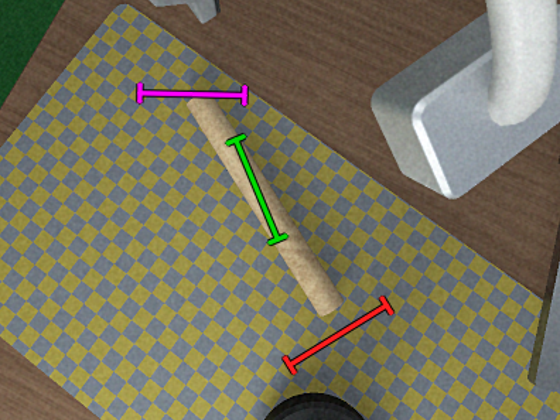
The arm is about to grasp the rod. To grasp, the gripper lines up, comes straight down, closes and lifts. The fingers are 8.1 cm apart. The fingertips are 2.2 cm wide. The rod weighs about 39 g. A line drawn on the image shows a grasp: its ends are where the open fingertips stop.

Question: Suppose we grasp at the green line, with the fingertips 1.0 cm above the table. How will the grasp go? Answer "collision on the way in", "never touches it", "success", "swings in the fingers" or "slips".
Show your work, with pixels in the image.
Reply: Open fingertips: (235, 139) and (277, 239)
Way in: a finger hits the rod at (225, 140).
Answer: collision on the way in
